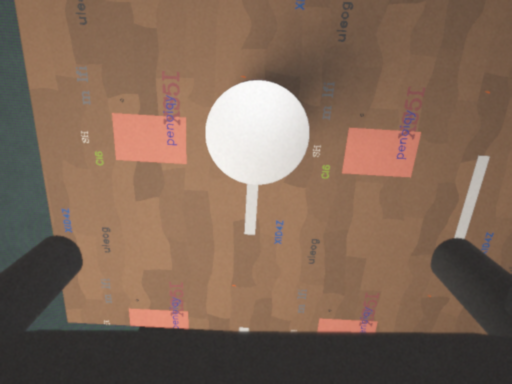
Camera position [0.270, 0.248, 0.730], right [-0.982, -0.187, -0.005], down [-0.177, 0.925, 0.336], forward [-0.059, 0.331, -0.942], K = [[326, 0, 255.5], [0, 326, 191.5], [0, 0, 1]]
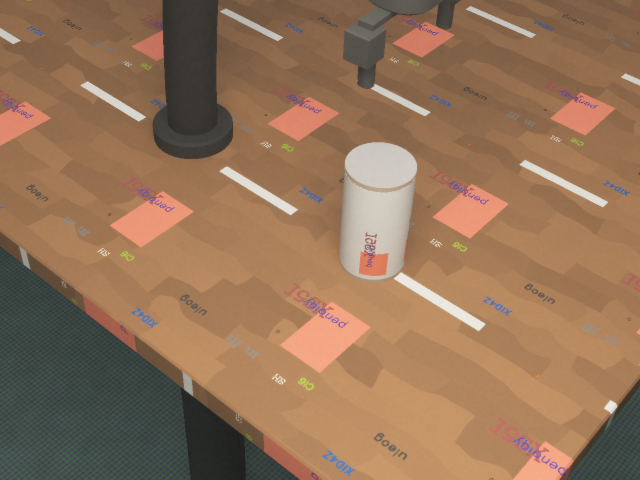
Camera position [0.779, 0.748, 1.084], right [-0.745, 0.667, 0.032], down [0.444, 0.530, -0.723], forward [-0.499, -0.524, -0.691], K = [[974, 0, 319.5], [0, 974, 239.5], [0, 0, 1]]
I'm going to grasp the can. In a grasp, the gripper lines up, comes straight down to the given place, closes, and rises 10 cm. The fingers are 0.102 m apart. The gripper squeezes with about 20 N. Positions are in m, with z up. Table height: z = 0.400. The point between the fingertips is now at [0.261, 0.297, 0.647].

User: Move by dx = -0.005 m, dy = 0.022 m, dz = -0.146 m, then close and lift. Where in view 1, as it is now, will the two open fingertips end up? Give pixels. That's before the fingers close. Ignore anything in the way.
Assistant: [188, 180] and [326, 180]

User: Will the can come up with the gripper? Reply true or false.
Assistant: false
